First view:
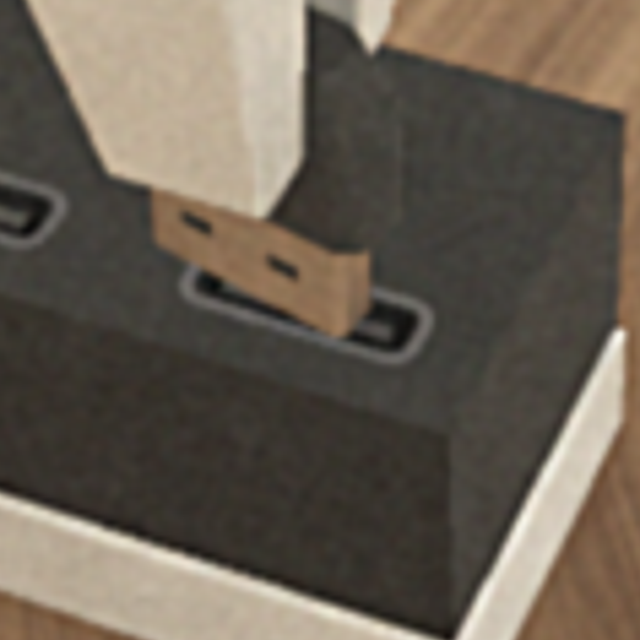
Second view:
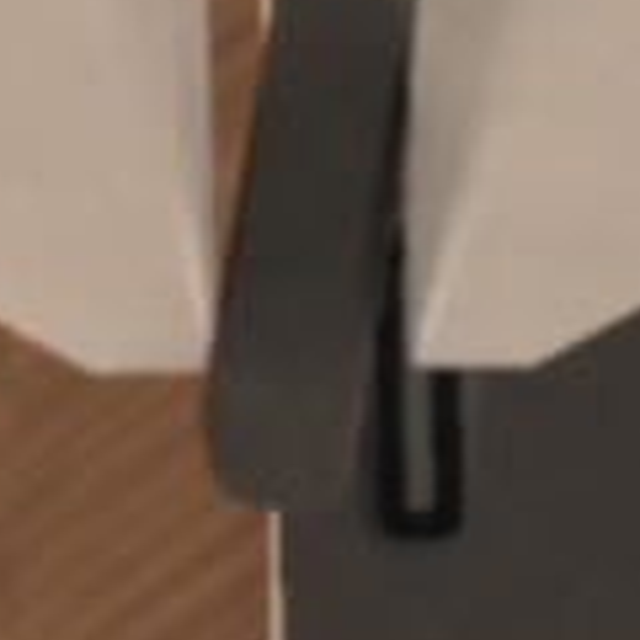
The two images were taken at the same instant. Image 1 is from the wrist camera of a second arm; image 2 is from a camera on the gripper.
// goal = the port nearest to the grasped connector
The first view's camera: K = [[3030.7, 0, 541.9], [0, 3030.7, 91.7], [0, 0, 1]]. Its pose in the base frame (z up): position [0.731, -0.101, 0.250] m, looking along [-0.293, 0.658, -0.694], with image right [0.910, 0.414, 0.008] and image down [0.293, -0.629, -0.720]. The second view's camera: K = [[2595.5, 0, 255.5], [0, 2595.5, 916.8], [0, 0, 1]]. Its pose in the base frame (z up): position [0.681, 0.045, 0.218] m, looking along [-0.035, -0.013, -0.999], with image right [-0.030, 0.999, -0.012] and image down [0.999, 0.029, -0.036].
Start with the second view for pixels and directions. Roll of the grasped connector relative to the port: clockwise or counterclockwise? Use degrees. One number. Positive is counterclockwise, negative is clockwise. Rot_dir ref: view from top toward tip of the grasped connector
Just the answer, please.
-11
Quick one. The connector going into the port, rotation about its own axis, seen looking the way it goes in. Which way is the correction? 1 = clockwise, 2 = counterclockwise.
2
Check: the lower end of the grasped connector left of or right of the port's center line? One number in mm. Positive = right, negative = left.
-6.8
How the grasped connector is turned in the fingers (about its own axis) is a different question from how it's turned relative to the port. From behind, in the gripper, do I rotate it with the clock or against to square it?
against
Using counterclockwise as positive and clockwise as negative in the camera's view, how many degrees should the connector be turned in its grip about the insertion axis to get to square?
+11°
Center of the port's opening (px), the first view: (306, 302)
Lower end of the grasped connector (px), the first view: (261, 272)
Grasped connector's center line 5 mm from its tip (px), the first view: (258, 231)
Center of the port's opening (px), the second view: (418, 380)
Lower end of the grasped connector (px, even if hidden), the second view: (313, 334)
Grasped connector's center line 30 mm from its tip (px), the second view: (312, 179)
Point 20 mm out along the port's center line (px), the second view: (436, 294)
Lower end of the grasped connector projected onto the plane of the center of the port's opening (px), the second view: (311, 377)
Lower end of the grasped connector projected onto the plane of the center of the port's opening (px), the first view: (268, 355)
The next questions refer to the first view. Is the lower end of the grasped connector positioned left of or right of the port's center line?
Left
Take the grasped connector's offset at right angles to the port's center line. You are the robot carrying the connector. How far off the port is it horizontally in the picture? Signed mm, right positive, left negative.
-3.5 mm
